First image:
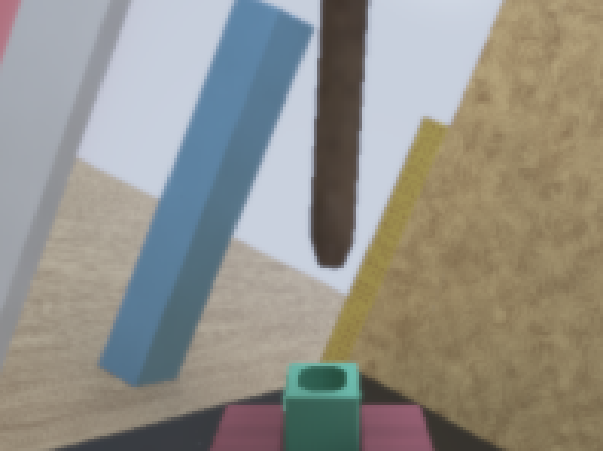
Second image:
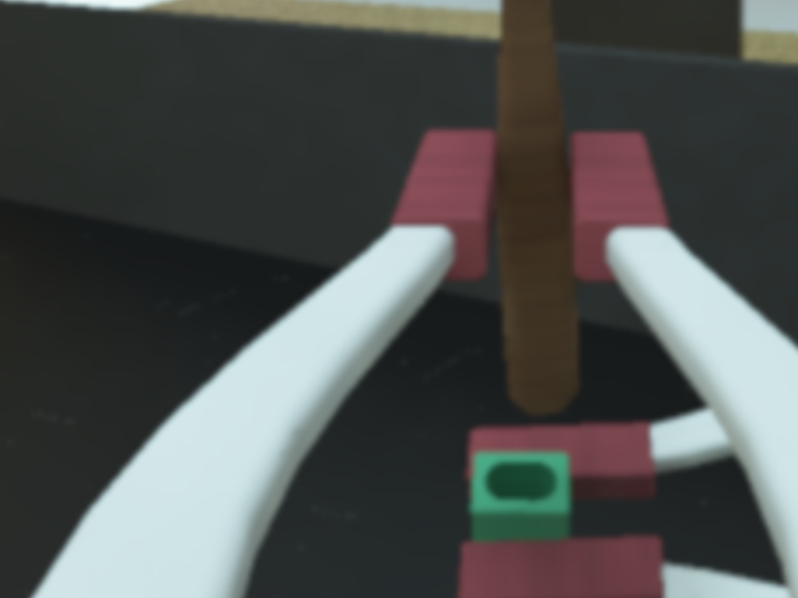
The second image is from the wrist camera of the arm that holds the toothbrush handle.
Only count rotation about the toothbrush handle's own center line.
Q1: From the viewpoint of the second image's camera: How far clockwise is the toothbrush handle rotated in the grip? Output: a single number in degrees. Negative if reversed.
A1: -7
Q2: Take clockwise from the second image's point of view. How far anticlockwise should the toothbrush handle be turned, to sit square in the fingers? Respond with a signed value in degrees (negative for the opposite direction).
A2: -7
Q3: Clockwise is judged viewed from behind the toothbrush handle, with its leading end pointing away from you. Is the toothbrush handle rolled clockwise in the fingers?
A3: No
